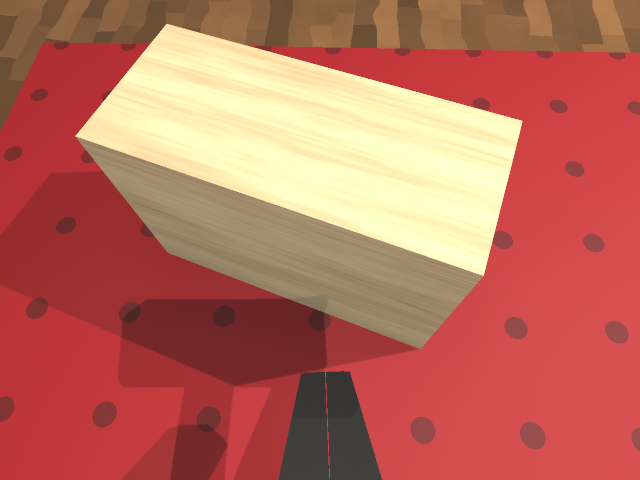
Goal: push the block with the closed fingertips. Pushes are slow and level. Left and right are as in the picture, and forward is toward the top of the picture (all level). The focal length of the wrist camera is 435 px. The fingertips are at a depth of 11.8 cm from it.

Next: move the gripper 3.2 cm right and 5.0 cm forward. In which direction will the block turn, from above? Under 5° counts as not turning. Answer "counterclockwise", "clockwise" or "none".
counterclockwise
